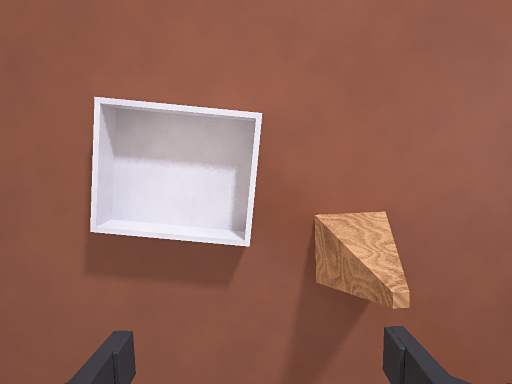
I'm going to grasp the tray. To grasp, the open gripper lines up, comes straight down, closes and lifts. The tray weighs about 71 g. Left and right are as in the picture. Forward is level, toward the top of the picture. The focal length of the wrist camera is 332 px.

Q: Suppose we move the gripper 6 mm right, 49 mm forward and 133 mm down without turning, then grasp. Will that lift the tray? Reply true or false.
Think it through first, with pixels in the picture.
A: Open fingertips: [199, 195] and [330, 192]
Their height above the table: 5 mm
Way in: clear.
The fingers overlap it by 25 mm from their tips.
Width at the pads: 4 mm
Once gripped, the pads press on it head-on.
Weight: about 71 g
Center of mass: [180, 171], 58 mm horizontally from the middle of where it's gripped
The pads can hold that.
Answer: true

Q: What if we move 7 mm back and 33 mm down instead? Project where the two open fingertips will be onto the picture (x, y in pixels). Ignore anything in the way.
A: [158, 325] and [358, 322]
